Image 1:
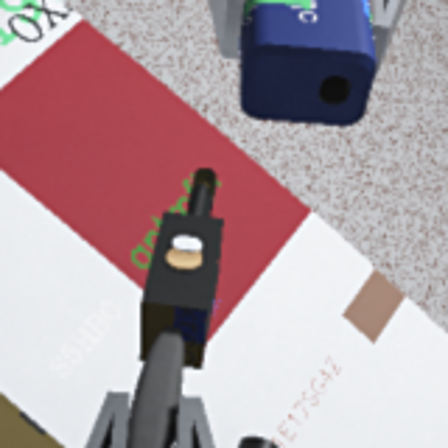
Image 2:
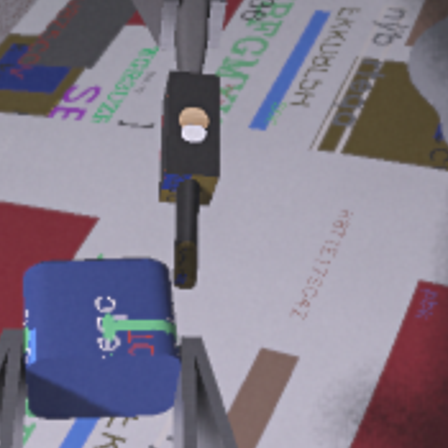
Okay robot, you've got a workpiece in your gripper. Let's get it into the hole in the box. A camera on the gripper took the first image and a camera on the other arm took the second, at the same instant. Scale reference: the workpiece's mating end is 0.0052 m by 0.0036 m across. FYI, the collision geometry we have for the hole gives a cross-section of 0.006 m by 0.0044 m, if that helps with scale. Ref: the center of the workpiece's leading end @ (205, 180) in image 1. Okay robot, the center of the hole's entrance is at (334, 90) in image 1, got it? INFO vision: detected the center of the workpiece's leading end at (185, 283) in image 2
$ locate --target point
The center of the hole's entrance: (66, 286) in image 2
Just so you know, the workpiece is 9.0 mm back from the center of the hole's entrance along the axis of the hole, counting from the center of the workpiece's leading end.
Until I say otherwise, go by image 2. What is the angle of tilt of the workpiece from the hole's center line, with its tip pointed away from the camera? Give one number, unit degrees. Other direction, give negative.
14.2
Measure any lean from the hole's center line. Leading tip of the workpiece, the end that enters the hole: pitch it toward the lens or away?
Toward the lens
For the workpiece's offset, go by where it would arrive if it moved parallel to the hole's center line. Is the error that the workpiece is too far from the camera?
Yes
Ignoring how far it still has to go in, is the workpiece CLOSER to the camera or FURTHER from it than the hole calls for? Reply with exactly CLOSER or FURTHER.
FURTHER
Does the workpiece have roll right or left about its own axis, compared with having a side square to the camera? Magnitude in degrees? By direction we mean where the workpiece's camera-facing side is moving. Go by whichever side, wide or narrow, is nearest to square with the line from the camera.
Can't tell exactly from this view: somewhere between 11.0° left and 17.0° right. I'd look again from closer, or from another side.
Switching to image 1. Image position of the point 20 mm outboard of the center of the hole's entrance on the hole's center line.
(342, 191)
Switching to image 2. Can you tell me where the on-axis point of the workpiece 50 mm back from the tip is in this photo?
(191, 23)
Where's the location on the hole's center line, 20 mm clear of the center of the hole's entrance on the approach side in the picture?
(61, 178)
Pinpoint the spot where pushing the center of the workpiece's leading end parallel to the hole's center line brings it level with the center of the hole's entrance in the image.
(191, 332)
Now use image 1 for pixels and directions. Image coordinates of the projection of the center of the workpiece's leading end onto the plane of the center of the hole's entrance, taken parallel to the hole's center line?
(206, 137)
